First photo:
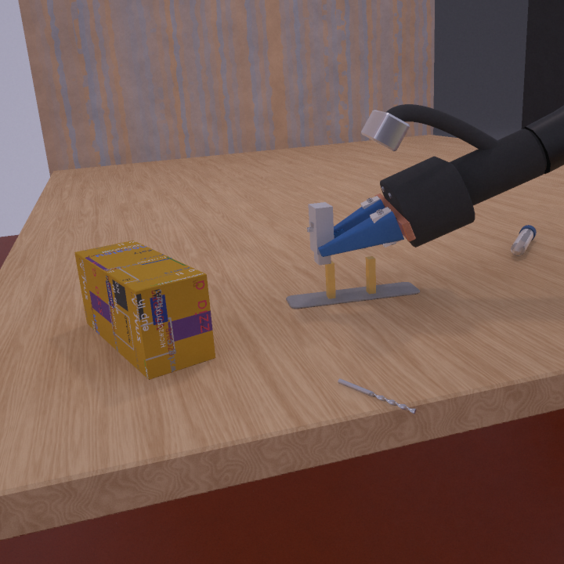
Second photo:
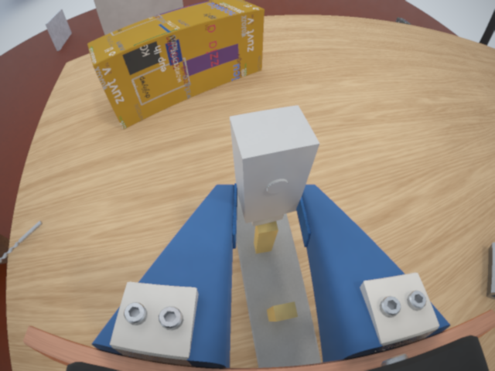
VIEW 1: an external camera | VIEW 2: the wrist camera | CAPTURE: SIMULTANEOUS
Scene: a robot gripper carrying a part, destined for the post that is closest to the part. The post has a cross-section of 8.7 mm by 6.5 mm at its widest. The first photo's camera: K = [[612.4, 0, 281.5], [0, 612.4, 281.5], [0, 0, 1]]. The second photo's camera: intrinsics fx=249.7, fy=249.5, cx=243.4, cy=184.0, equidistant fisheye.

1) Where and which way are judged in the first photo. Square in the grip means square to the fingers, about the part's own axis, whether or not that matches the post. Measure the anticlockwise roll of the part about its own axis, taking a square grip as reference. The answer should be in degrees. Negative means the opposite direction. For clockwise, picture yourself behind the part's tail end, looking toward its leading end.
14
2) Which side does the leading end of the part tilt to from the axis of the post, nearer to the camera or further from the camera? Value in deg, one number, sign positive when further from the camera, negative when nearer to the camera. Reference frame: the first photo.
1
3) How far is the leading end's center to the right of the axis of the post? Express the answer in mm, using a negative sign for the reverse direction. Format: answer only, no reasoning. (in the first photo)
-6.1
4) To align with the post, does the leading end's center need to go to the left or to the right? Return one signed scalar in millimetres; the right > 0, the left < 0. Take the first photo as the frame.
6.1
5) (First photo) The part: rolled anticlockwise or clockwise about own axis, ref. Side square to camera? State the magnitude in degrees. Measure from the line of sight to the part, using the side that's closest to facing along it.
Can't tell exactly from this view: probably between 1° clockwise and 29° anticlockwise. I'd look again from closer, or from another side.
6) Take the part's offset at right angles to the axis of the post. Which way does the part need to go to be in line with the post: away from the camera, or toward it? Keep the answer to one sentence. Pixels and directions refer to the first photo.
It needs to go away from the camera.
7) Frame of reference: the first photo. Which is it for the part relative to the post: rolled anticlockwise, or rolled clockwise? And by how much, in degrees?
anticlockwise, 4°
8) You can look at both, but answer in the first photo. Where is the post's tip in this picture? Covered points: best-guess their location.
(329, 262)
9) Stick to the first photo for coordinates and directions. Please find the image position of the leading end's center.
(322, 262)
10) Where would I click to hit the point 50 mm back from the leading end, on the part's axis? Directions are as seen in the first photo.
(320, 207)
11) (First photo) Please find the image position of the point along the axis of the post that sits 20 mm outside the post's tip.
(328, 240)
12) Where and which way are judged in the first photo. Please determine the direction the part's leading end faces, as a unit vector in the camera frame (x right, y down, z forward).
[0.06, 0.94, 0.32]
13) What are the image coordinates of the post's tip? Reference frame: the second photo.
(267, 224)
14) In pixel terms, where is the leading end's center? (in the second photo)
(264, 211)
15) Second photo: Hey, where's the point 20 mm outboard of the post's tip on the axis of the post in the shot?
(271, 204)
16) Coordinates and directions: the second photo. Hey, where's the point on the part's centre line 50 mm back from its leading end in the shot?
(272, 133)
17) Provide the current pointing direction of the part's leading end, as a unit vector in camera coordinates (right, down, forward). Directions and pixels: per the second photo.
[0.02, 0.52, 0.85]
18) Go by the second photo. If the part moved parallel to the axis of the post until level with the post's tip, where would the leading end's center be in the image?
(264, 211)
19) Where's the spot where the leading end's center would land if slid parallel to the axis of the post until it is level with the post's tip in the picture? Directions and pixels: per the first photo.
(322, 263)
